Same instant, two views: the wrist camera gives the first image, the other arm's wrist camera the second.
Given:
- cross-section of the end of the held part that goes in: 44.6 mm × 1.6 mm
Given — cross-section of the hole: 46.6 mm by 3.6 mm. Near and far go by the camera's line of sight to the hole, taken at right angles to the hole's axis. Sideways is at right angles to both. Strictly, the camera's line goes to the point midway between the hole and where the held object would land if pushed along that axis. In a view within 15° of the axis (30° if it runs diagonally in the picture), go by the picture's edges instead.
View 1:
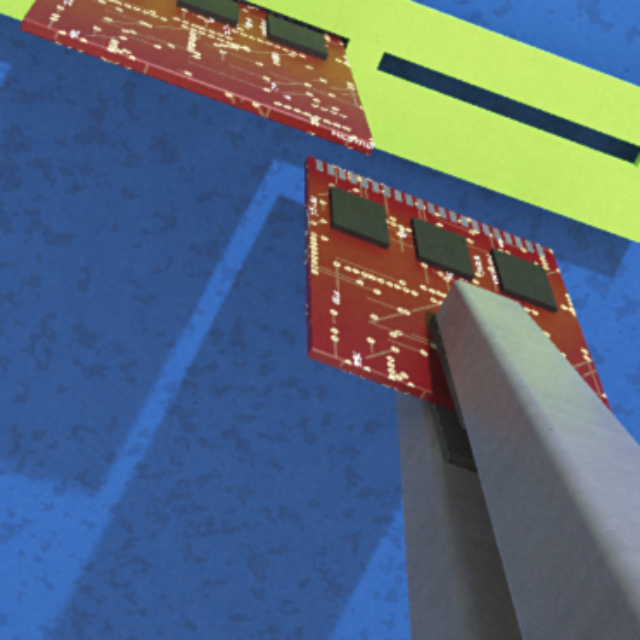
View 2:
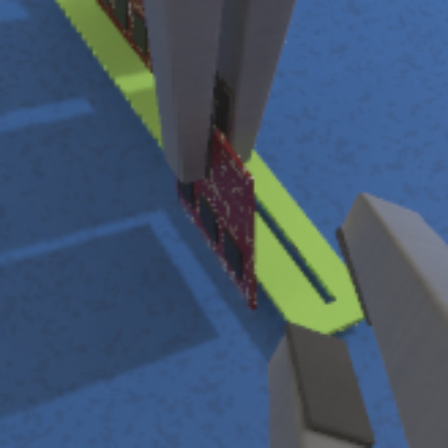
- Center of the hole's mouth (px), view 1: [512, 110]
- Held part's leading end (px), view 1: [429, 206]
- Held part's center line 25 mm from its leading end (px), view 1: [445, 286]
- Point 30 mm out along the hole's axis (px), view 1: [557, 176]
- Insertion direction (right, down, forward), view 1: [0.00, -0.34, 0.94]
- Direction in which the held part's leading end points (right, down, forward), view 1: [0.04, -0.44, 0.90]
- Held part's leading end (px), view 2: [215, 253]
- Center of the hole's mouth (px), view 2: [287, 244]
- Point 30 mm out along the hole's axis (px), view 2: [300, 171]
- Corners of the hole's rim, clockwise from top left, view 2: [241, 192], [251, 188], [337, 300], [326, 304]
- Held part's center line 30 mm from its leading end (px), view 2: [211, 184]
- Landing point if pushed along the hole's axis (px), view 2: [215, 253]
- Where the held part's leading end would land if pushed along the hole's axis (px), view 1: [429, 206]
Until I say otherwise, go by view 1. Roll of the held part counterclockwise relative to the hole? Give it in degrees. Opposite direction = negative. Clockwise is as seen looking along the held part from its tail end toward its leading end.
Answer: -2
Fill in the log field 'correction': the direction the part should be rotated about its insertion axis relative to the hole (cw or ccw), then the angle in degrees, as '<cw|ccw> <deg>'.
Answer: ccw 2
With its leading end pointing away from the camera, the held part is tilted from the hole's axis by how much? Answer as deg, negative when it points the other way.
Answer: -4
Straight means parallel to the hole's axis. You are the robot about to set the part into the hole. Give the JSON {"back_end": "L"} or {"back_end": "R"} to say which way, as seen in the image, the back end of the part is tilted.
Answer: {"back_end": "L"}
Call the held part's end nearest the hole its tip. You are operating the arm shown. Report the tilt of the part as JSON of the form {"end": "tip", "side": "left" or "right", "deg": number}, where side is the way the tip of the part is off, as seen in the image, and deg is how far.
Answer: {"end": "tip", "side": "right", "deg": 5}
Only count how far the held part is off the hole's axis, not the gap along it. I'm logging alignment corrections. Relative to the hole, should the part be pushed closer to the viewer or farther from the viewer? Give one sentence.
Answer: It should be pushed closer to the viewer.
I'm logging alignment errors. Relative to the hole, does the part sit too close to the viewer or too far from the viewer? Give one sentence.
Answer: It sits too far from the viewer.
